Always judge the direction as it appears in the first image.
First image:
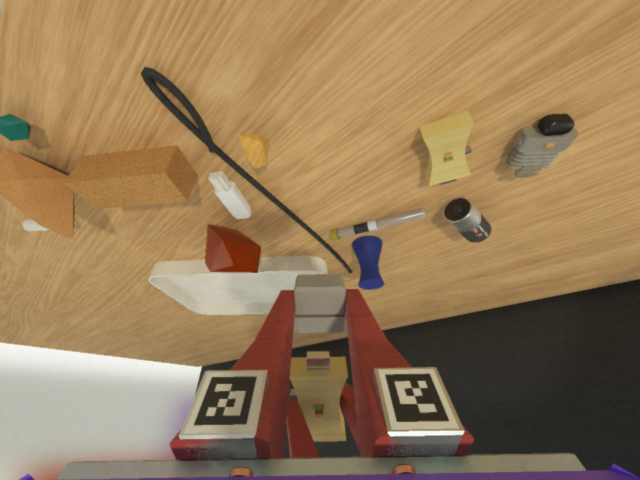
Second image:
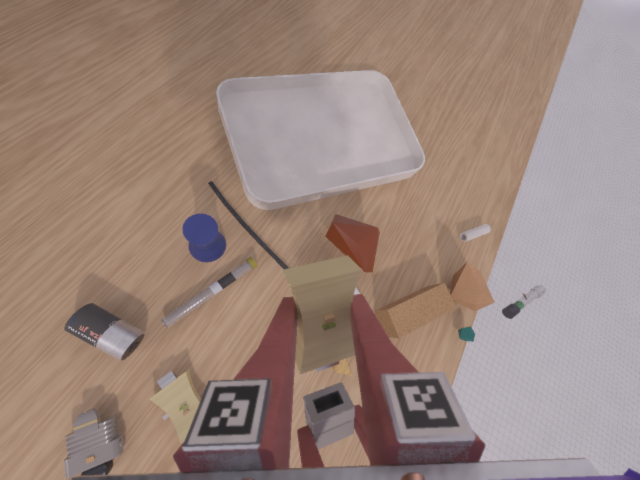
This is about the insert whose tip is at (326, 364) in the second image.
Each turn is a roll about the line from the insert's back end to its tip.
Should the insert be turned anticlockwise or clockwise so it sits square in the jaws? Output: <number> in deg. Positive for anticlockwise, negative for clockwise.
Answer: 20
